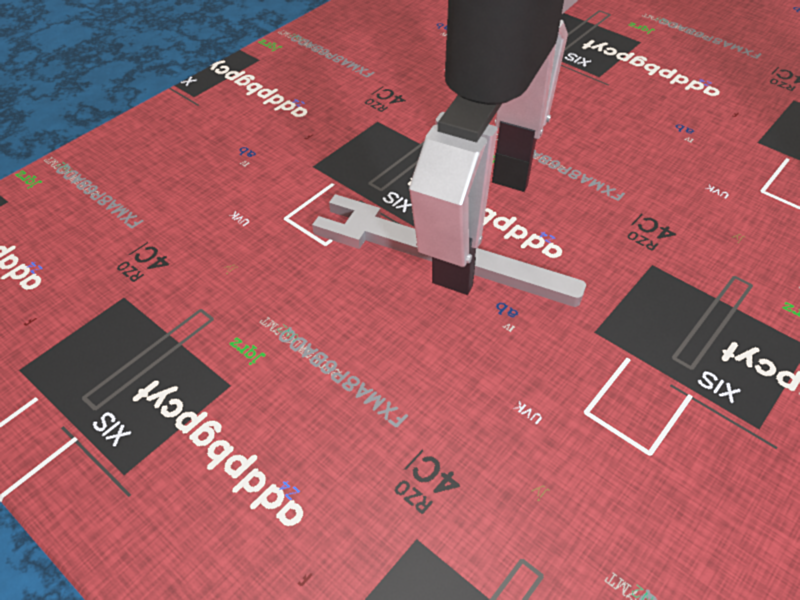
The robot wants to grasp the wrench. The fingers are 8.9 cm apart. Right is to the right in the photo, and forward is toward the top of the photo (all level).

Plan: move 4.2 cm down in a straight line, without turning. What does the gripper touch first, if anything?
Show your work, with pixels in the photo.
Path of the gripper's tip: (482, 231) to (477, 276)
Height above the table: 3.7 cm to -0.5 cm
After 3.7 cm, a finger hits the table at (487, 223).
Answer: The table
